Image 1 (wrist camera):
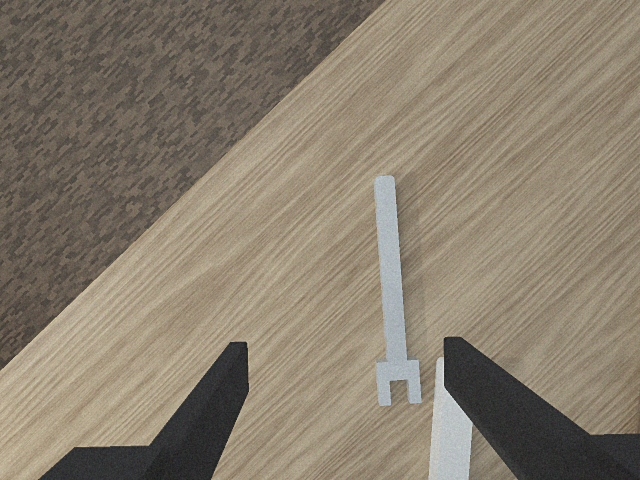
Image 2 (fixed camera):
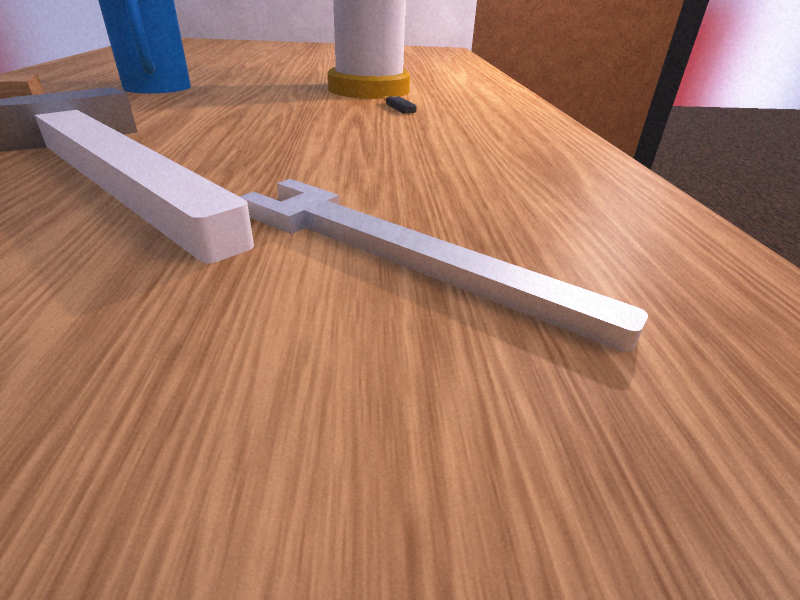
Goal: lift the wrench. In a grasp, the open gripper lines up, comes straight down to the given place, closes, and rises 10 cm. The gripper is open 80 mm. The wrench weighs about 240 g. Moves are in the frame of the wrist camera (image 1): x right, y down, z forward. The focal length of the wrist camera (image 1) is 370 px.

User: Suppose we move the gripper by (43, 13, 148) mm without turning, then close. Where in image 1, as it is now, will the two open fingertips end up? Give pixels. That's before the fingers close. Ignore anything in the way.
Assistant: (336, 320) and (435, 318)

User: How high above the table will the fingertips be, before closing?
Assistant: 12 mm

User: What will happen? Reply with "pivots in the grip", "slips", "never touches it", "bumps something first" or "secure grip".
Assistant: never touches it
